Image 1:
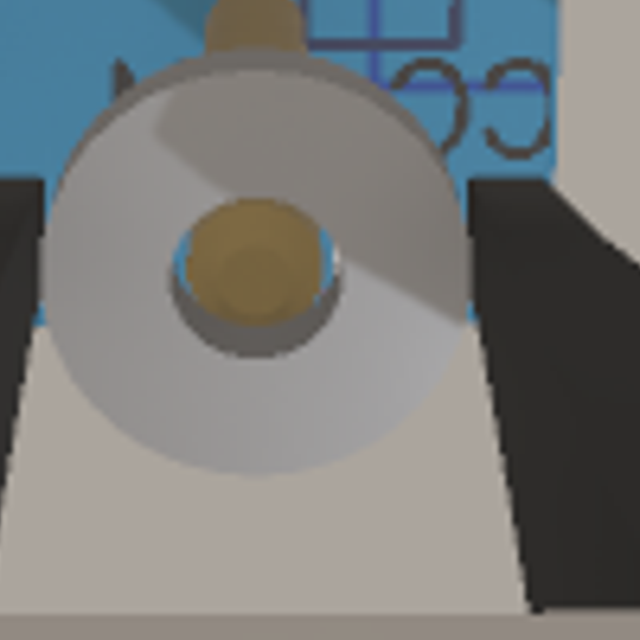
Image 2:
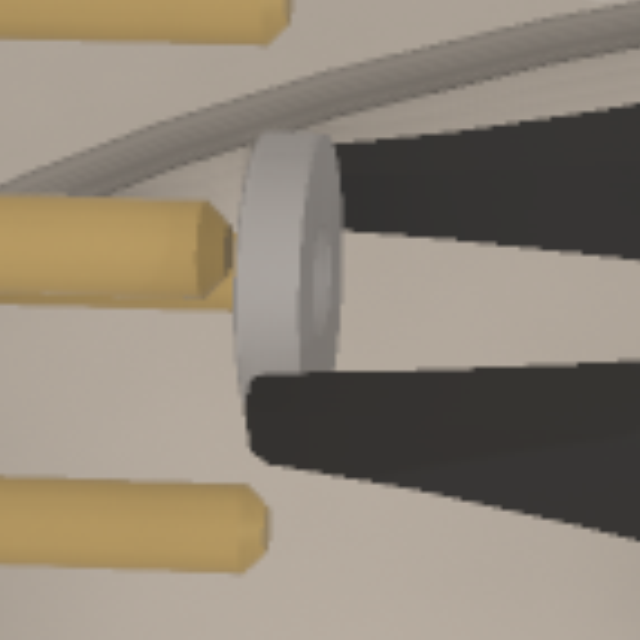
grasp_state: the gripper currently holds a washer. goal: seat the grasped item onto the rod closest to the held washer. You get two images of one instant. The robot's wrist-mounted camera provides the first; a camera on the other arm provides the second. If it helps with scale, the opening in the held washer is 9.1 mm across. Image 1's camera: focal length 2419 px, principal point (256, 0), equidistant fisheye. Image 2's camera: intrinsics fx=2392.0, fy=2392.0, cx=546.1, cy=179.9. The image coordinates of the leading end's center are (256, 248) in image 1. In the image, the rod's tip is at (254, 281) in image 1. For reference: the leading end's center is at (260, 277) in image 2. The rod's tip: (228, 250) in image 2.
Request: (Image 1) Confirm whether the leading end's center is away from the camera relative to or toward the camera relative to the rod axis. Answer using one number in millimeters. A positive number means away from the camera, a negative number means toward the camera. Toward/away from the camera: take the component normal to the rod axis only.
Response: -2.7
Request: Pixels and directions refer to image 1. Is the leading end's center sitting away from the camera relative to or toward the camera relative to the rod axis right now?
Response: Toward
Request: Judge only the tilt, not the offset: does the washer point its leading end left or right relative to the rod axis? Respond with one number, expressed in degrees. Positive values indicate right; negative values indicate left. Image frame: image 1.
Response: 0.0
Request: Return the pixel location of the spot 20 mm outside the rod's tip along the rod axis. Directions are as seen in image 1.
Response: (254, 423)
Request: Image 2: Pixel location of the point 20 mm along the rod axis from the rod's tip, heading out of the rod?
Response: (484, 258)
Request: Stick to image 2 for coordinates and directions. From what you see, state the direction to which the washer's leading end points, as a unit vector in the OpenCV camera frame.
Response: [-1.00, -0.03, 0.06]
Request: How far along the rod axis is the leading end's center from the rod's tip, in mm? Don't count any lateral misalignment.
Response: 2.2 mm
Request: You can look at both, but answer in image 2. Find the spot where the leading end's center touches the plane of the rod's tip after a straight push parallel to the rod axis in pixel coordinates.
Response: (232, 276)
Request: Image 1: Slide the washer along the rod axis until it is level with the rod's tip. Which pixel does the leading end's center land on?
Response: (256, 235)
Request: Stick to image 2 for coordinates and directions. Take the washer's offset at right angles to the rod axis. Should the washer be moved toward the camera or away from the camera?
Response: toward the camera
